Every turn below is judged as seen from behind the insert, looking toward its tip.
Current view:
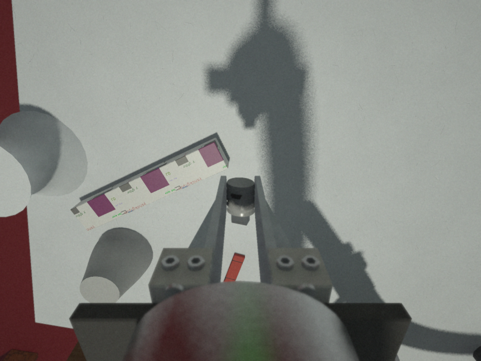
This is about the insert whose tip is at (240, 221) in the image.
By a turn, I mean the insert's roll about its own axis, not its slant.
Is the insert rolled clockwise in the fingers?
Yes
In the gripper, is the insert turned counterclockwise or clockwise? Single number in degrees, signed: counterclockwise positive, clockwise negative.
-19
